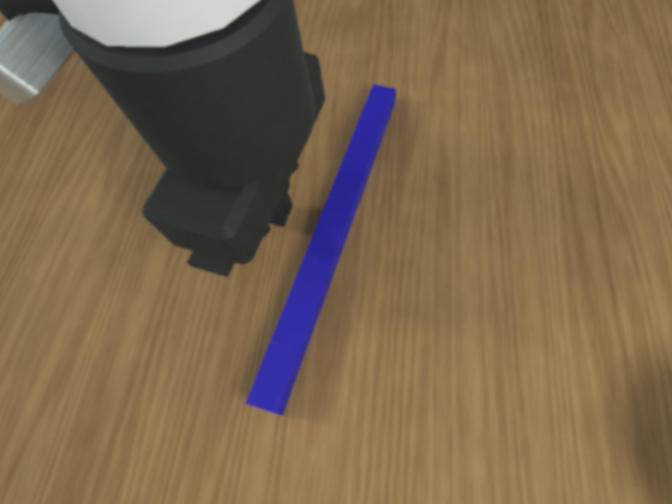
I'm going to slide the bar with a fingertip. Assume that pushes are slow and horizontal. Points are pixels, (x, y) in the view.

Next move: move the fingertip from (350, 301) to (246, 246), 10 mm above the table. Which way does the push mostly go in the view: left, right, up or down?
left

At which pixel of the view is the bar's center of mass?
(334, 224)

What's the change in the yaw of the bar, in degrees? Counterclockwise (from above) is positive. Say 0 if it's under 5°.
-31
